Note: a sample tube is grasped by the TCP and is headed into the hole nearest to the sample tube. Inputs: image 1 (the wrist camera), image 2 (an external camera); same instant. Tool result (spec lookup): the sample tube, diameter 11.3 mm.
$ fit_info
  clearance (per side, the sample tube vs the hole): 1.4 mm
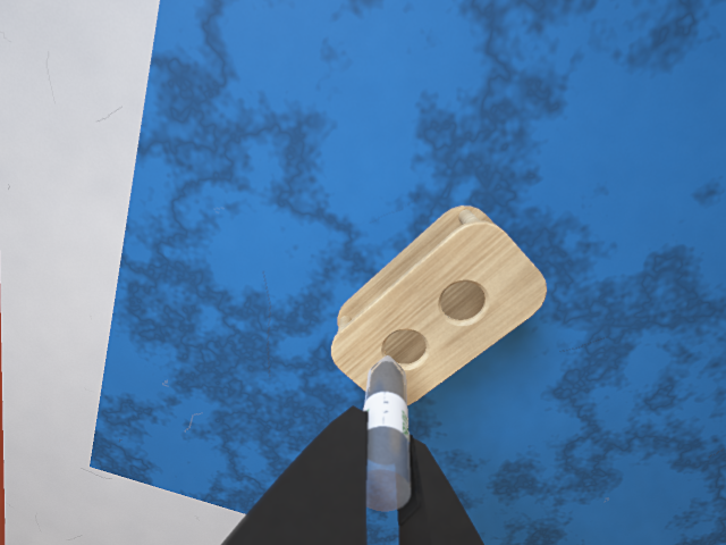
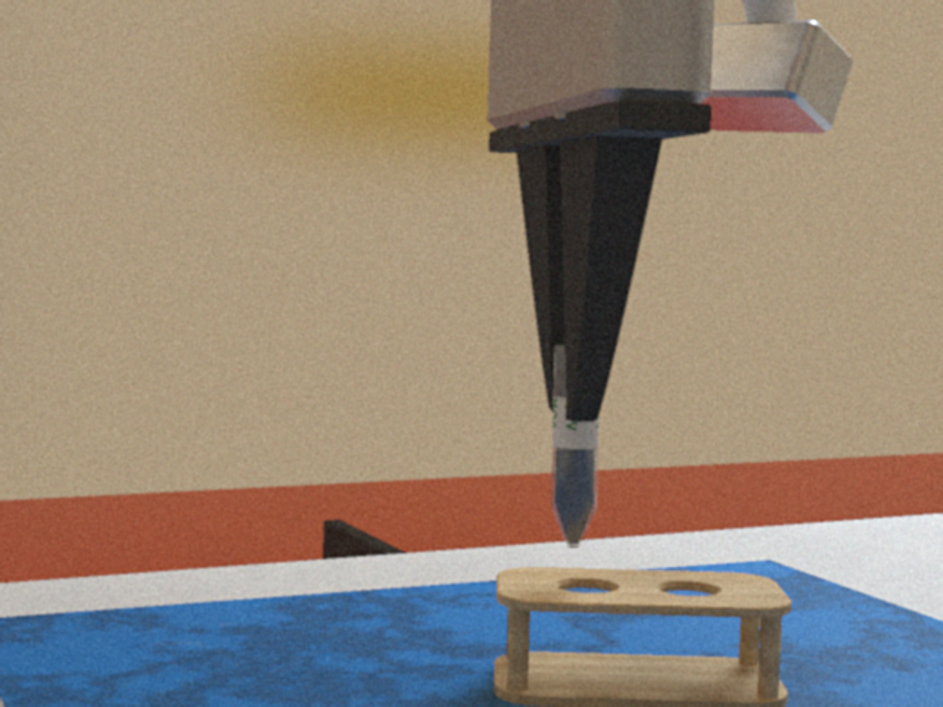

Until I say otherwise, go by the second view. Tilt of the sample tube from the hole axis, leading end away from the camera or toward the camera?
Toward

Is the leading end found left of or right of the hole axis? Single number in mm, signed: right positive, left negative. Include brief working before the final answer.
Leading end at [573, 547], hole at [586, 585]
Gap along the axis ≈ 8.3 mm
Pushed straight in, it lands at [572, 580]
Its miss has a component of 14.7 px left
Scale that way ≈ 4.06 px/mm
Offset = 14.7 / 4.06 = 3.6 mm
=> -3.6

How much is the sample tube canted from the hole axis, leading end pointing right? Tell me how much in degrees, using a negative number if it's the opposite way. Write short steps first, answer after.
Leading end at [573, 547]
30 mm back along its center line: [575, 426]
If it were straight, that would be at [577, 427]
The difference has a component of 1.5 px left
At about 4.05 px/mm, that's 1.5 / 4.05 = 0.4 mm
Its tail end leans asin(0.4 / 30) = 1° that way, so its leading end points right
=> 1

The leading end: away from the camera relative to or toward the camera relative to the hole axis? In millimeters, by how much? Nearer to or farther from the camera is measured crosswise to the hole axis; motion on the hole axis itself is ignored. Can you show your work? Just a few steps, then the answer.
The second view: leading end at [573, 547], hole at [586, 585]
The first view: leading end at [387, 359], hole at [405, 350]
Let g be the gap along the axis, d the offset away from the second view's camera, and s the offset to the right in the second view
s ≈ -3.6 mm
In the second view it looks 9.3 mm out along the axis: 0.97 g + 0.23 d = 9.3
In the first view it looks 2.4 mm out along the axis: 0.53 g - 0.71 d - 0.47 s = 2.4
Solving: g = 8.3 mm, d = 5.2 mm
=> Away, 5.2 mm
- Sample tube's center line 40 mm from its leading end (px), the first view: [383, 454]
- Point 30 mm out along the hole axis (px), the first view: [411, 409]
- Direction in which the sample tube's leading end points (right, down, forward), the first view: [0.09, -0.36, 0.93]
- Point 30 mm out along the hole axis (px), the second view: [590, 464]
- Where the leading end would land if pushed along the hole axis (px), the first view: [387, 345]

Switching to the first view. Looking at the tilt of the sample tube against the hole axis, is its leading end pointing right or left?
Right

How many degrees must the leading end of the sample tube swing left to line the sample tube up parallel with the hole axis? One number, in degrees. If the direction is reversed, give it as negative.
2
